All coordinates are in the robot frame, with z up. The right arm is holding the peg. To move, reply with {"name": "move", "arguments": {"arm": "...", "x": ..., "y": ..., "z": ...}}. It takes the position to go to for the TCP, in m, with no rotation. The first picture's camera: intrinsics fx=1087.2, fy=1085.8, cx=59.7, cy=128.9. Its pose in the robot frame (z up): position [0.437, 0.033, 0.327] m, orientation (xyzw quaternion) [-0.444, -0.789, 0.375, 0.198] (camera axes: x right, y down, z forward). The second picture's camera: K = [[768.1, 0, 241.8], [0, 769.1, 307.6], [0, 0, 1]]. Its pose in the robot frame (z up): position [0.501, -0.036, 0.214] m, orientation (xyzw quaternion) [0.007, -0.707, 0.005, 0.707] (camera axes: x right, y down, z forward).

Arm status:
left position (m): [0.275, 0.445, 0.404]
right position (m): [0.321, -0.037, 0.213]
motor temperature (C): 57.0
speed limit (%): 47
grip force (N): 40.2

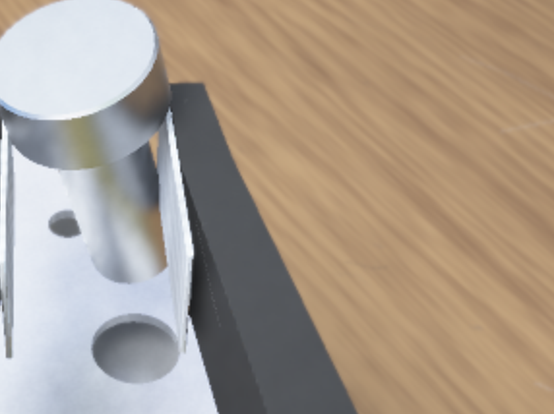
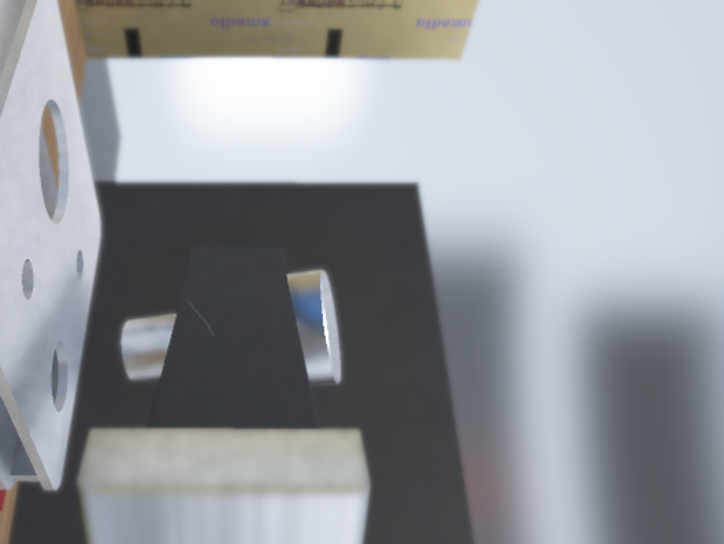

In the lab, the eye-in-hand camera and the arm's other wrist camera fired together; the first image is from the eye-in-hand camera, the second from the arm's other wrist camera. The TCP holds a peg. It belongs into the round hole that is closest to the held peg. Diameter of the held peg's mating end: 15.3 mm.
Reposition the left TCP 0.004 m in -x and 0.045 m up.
{"name": "move", "arguments": {"arm": "left", "x": 0.271, "y": 0.445, "z": 0.449}}
